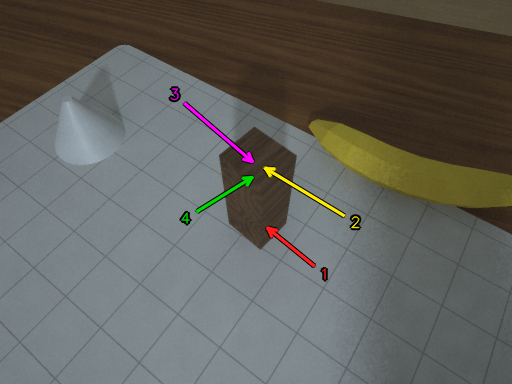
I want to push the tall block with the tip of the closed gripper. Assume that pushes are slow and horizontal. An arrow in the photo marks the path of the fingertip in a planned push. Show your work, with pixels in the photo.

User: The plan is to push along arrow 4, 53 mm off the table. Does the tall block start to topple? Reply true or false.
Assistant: Center of mass: (257, 194)
Path: (197, 211) to (252, 177)
The push is 53 mm up, and the edge of the base is 12 mm past the center of mass.
Tipping takes table friction over about 0.2, and most tables have more.
Answer: true
